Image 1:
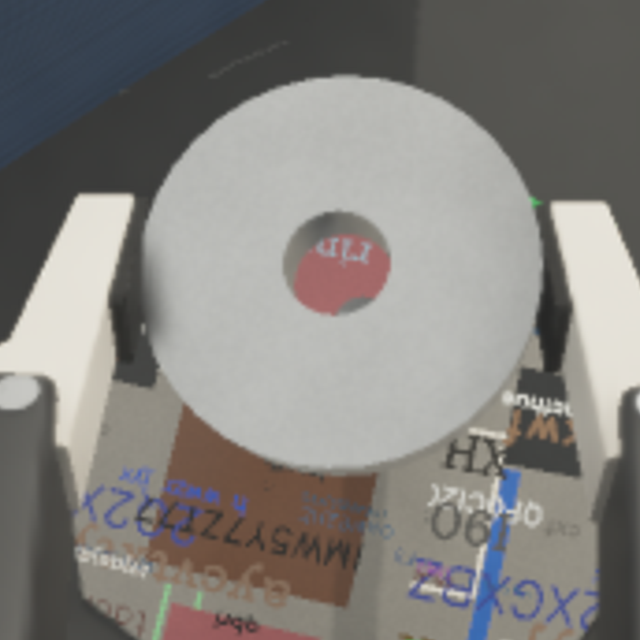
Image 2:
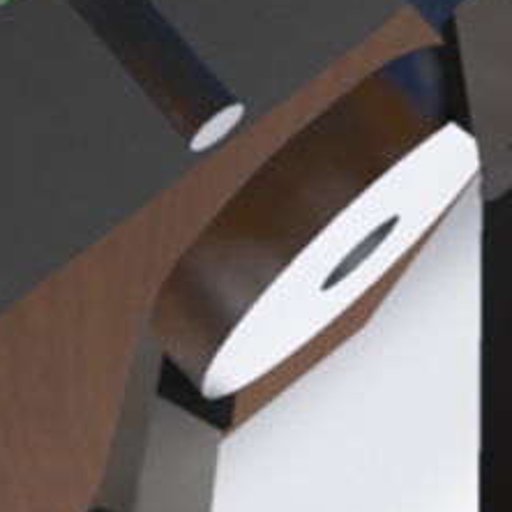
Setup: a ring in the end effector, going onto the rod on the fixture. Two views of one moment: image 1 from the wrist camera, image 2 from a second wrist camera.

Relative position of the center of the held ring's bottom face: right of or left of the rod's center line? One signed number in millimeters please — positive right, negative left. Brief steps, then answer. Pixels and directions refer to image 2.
Leading end at (305, 196), rod at (217, 127)
Gap along the axis ≈ 12.1 mm
Pushed straight on, it lands at (235, 115)
Its miss has a component of 21.7 px right
Scale that way ≈ 9.1 px/mm
Offset = 21.7 / 9.1 = 2.4 mm
=> 2.4
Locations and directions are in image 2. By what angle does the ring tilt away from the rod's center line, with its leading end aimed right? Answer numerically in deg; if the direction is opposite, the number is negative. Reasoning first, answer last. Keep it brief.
Leading end at (305, 196)
10 mm back along its center line: (369, 262)
If it were straight, that would be at (366, 266)
The difference has a component of 5.0 px right
At about 9.44 px/mm, that's 5.0 / 9.44 = 0.5 mm
Its tail end leans asin(0.5 / 10) = 3° that way, so its leading end points left
=> -3
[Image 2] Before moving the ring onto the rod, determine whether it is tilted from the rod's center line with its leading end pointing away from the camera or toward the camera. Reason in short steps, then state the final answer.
If it were straight, the ring would be seen about 79° from end-on
It's seen about 77° from end-on
Its tail end leans 79 - 77 = 2° toward the camera, so its leading end points away from the camera
=> Away
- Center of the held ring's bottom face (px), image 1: (345, 283)
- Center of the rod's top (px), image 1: (362, 324)
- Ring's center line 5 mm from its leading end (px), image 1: (340, 271)
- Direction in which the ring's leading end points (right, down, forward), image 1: [0.16, 0.31, 0.94]
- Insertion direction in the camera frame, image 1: [0.10, 0.31, 0.95]
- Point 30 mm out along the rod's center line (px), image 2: (398, 338)
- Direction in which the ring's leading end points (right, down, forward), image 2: [-0.67, -0.70, 0.26]
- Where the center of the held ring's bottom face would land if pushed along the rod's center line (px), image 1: (349, 308)
